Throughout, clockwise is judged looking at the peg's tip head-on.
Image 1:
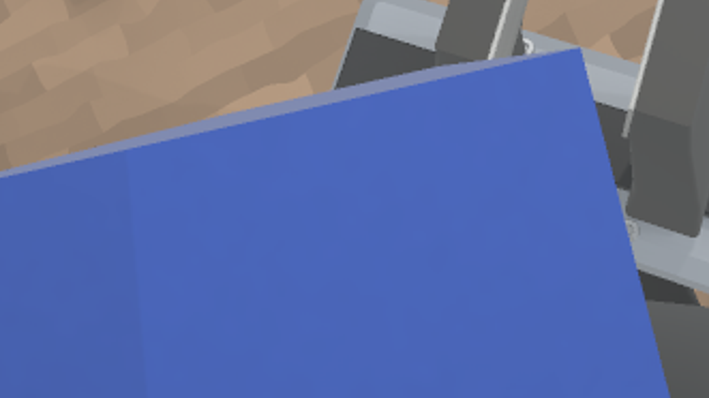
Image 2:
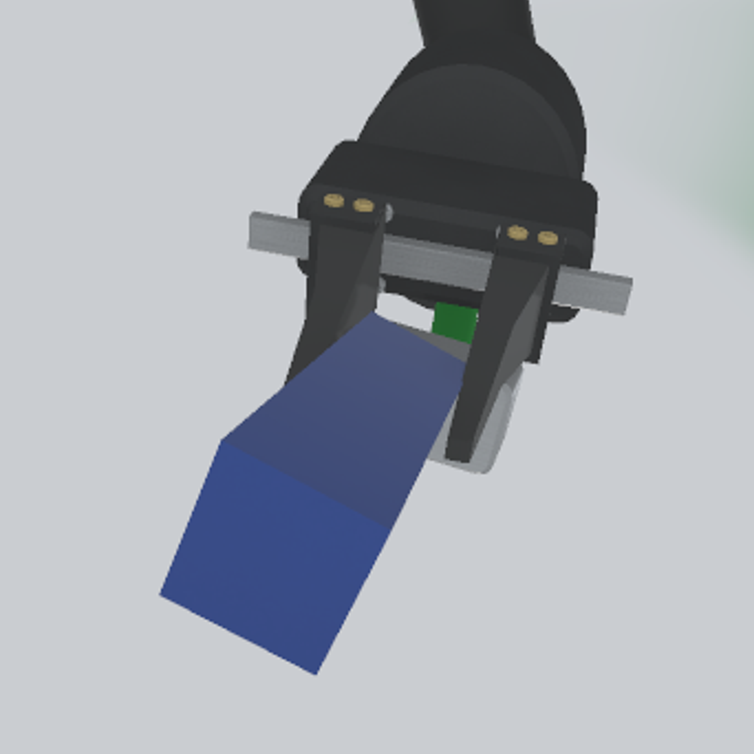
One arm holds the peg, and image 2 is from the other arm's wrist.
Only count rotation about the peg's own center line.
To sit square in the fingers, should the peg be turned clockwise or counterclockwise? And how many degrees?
Counterclockwise, 18 deg
